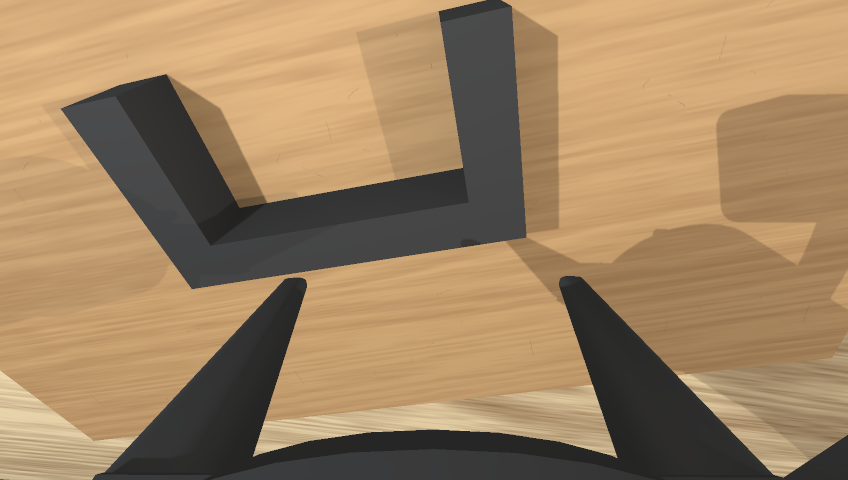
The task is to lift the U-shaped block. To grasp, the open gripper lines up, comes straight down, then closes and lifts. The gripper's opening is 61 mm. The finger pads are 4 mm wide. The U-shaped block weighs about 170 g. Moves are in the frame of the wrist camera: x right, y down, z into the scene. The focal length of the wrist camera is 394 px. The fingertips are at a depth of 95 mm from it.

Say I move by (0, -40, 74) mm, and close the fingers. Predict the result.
A finger hits the U-shaped block on the way in.
